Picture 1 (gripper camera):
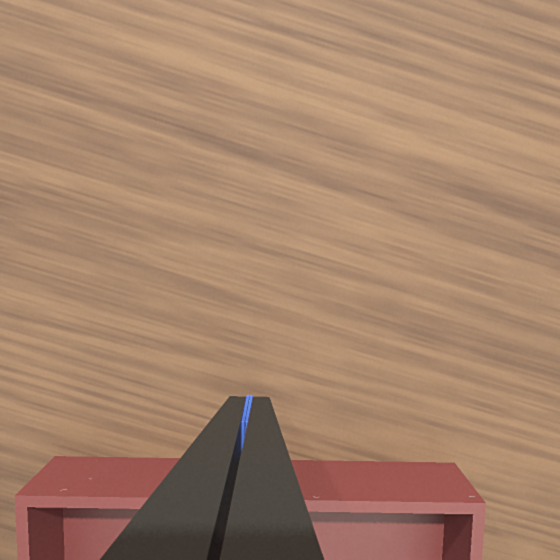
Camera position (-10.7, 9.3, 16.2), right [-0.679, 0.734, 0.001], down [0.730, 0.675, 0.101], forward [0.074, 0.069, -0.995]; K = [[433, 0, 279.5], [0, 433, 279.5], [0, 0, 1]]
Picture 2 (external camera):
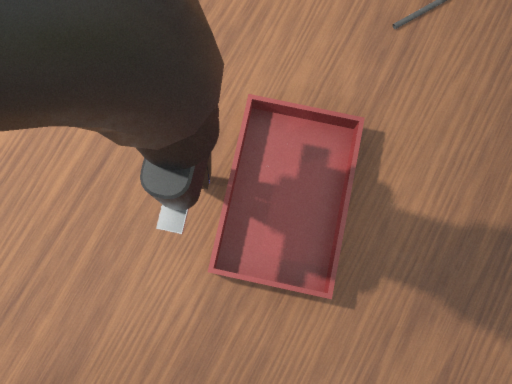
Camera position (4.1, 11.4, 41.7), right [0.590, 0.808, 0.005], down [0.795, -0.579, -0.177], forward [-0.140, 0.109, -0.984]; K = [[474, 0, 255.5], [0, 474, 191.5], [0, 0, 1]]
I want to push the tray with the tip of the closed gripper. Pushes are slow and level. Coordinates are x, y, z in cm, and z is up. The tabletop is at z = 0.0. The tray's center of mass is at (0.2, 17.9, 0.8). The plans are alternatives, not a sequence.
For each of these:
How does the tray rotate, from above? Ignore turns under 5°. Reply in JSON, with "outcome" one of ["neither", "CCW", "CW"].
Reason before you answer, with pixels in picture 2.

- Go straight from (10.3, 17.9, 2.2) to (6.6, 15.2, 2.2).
Center of mass: (287, 196)
Path: (361, 292) to (308, 275)
Looking along the push, its line passes 6.0 cm left of the center of mass.
Pushing on the left turns it clockwise.
Answer: {"outcome": "CW"}

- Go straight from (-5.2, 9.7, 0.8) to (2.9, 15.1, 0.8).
Center of mass: (287, 196)
Path: (174, 201) to (279, 240)
Looking along the push, its line passes 3.9 cm right of the center of mass.
Pushing on the right turns it counterclockwise.
Answer: {"outcome": "CCW"}

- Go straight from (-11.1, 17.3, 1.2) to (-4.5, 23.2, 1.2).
Center of mass: (287, 196)
Path: (206, 99) to (303, 119)
Looking along the push, its line passes 7.1 cm left of the center of mass.
Pushing on the left turns it clockwise.
Answer: {"outcome": "CW"}

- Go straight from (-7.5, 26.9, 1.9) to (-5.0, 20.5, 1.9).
Center of mass: (287, 196)
Path: (316, 67) to (276, 129)
Looking along the push, its line passes 3.8 cm right of the center of mass.
Pushing on the right turns it counterclockwise.
Answer: {"outcome": "CCW"}

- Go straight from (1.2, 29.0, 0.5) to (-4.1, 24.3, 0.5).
Center of mass: (287, 196)
Path: (392, 134) to (314, 118)
Looking along the push, its line passes 7.6 cm right of the center of mass.
Pushing on the right turns it counterclockwise.
Answer: {"outcome": "CCW"}
